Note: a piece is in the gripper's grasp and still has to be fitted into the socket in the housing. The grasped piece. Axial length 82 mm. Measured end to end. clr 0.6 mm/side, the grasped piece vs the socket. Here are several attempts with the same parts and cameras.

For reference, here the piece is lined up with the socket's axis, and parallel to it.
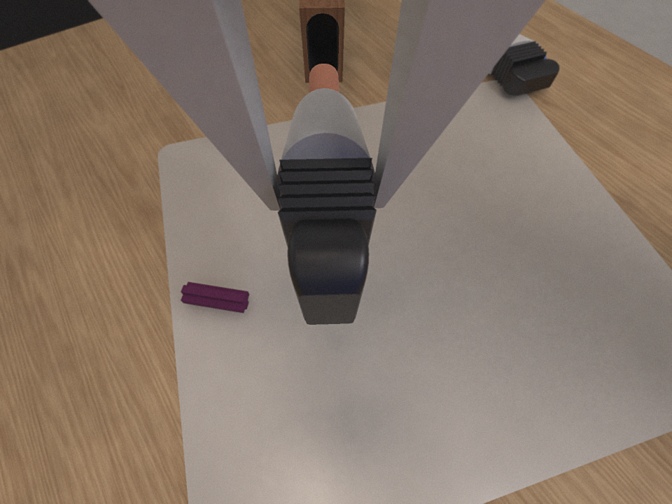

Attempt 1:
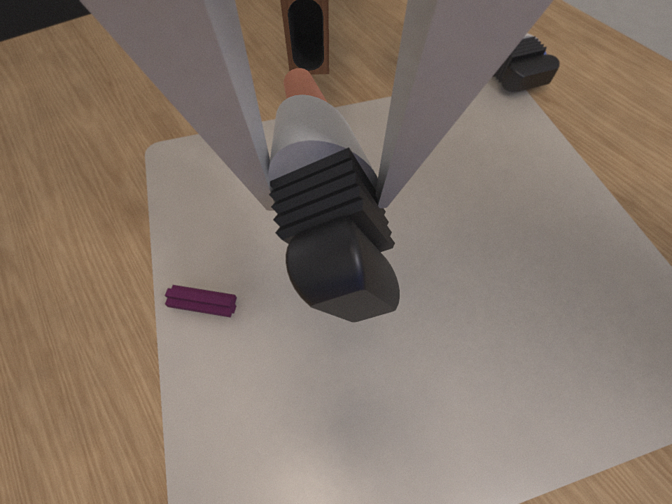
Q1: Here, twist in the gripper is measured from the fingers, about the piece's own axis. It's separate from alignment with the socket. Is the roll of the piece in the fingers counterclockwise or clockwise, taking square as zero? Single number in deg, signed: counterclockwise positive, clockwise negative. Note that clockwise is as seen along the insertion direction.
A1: 22
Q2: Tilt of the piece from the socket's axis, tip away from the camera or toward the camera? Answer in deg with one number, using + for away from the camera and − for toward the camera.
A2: 1

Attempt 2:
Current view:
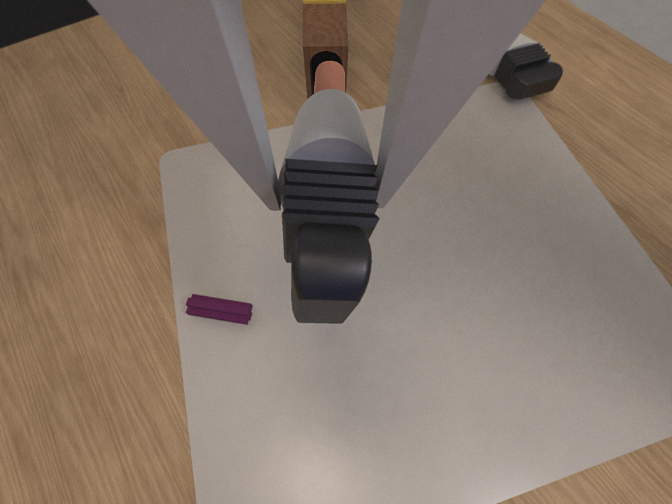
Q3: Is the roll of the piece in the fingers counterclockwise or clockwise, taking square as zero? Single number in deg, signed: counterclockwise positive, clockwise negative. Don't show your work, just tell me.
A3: -6
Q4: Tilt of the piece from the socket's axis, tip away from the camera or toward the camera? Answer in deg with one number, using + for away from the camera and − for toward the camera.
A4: 0

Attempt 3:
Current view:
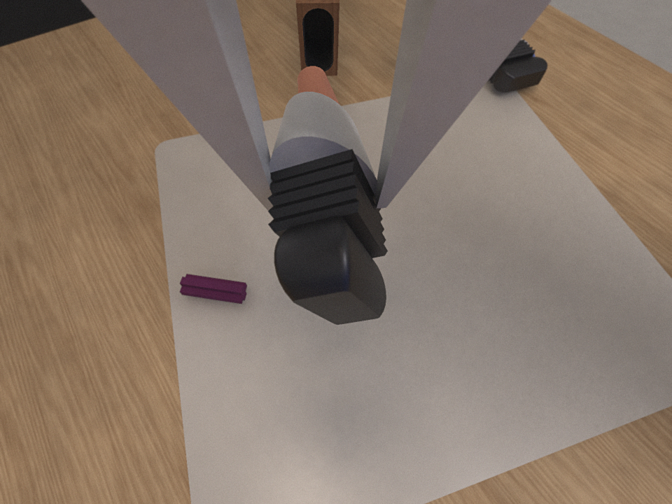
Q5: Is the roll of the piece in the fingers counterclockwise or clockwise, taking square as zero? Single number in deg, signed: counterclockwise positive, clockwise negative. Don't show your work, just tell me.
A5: 19
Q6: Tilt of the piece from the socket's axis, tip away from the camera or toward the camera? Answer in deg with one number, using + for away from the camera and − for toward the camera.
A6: 0

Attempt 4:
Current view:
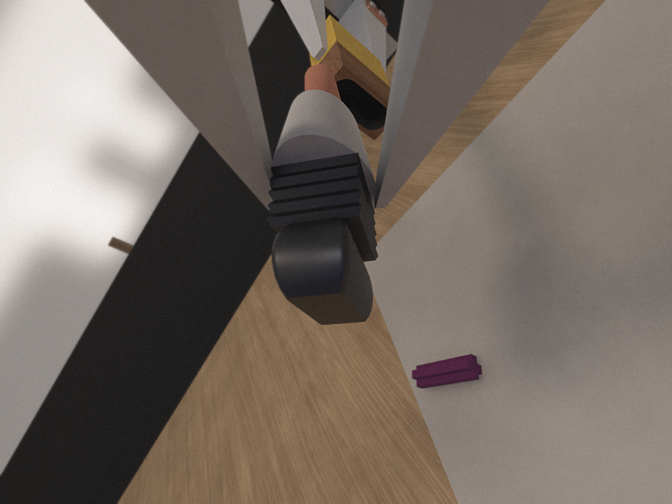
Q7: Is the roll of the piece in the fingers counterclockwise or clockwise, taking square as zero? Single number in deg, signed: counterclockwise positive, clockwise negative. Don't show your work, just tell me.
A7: 13
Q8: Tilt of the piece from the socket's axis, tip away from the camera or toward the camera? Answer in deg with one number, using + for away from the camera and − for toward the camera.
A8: -15

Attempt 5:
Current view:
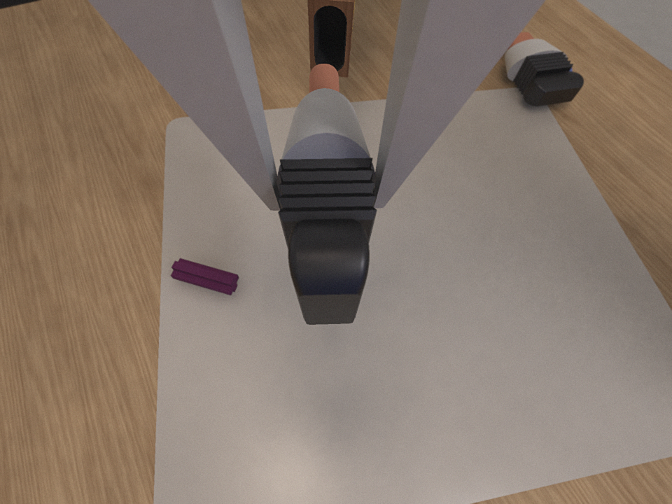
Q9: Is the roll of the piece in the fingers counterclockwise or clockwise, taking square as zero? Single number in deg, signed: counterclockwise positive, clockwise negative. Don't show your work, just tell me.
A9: 0
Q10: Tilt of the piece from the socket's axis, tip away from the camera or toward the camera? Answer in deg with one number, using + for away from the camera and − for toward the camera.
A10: 3

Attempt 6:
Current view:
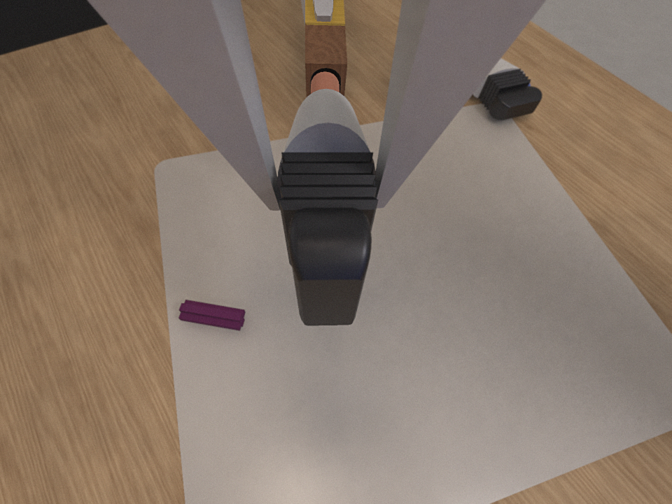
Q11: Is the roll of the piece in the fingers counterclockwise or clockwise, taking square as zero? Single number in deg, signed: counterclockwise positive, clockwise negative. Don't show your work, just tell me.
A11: -2
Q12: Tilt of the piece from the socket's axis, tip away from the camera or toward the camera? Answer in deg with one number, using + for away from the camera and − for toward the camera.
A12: 6
